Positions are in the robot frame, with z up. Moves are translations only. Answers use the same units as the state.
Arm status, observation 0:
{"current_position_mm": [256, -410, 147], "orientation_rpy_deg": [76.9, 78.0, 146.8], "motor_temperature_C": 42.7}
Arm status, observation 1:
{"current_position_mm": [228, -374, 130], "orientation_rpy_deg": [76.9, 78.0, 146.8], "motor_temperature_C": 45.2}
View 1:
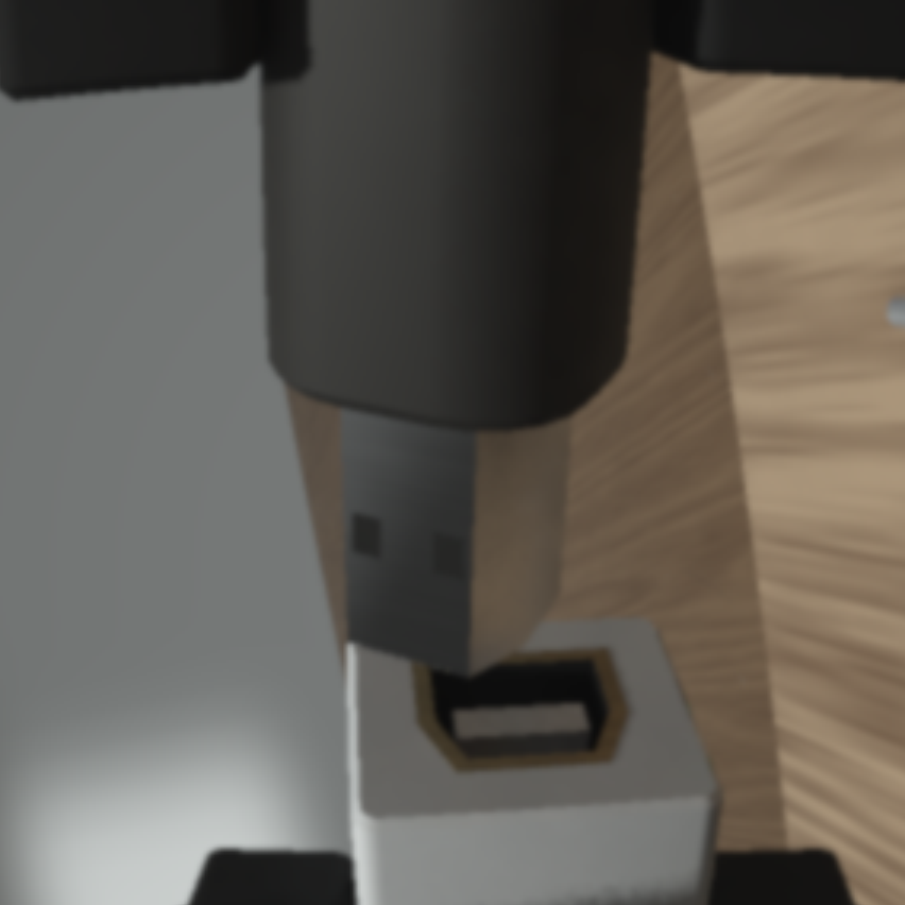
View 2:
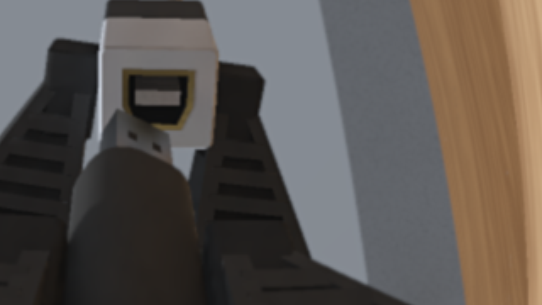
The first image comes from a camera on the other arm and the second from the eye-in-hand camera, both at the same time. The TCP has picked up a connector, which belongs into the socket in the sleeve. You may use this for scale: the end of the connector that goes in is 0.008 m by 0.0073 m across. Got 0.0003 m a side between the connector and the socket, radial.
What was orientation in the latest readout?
[76.9, 78.0, 146.8]
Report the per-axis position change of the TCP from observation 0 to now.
[-28, 36, -17]
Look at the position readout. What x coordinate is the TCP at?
228 mm
